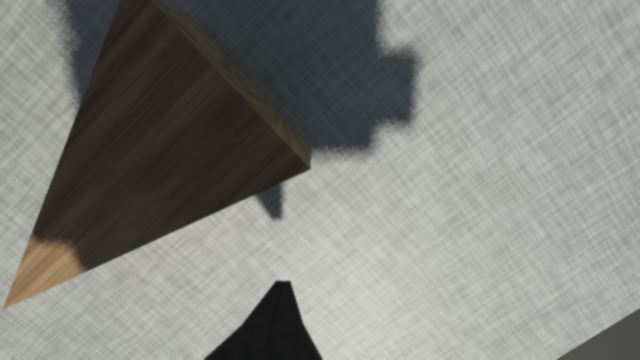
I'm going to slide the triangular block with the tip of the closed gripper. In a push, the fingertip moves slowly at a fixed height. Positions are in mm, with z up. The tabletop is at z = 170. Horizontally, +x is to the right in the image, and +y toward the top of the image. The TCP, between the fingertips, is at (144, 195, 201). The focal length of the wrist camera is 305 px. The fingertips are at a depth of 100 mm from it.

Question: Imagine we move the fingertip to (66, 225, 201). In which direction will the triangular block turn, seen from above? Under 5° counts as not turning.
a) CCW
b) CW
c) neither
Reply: b

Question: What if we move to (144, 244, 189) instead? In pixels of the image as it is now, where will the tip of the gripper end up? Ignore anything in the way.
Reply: (283, 146)

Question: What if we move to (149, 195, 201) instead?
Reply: (298, 302)
